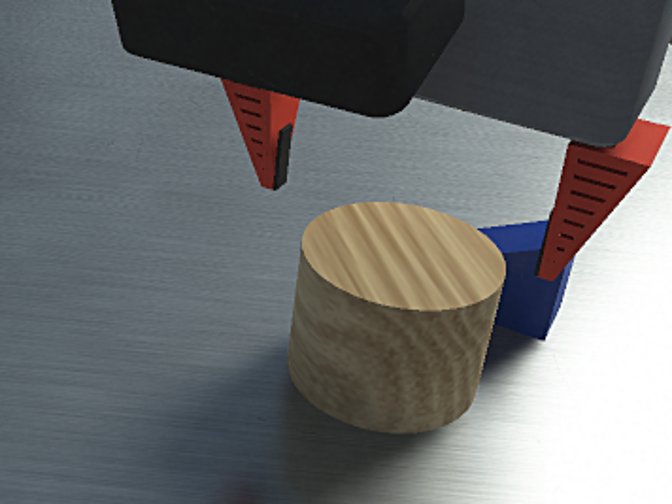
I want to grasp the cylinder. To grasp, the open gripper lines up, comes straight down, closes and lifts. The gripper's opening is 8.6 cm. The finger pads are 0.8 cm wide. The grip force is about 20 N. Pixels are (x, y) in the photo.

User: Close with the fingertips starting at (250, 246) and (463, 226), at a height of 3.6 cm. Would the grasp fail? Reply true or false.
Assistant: true
